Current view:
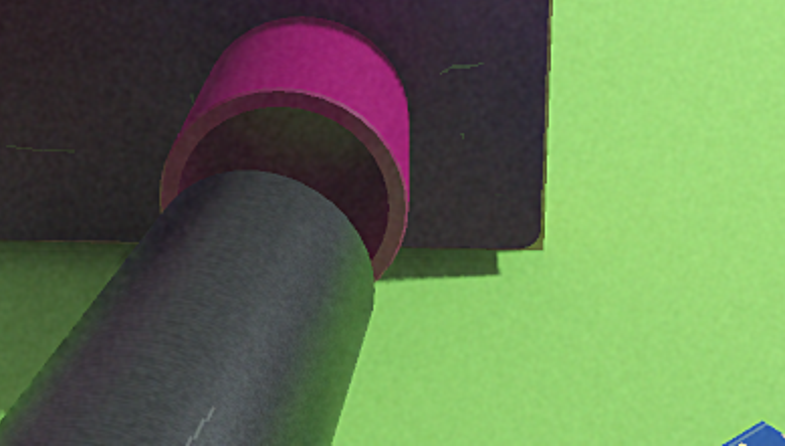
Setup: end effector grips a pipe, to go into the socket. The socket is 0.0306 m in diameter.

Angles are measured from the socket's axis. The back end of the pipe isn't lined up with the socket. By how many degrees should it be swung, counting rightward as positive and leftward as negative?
+8°
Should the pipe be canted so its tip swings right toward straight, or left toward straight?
Left
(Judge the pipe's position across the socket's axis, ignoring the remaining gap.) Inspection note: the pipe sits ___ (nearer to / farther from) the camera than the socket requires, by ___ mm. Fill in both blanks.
Nearer to, 4 mm
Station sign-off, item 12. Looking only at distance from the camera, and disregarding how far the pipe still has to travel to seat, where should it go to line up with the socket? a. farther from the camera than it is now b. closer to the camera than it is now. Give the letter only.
a
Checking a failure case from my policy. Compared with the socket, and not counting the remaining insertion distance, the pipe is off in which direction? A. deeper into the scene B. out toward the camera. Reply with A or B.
B
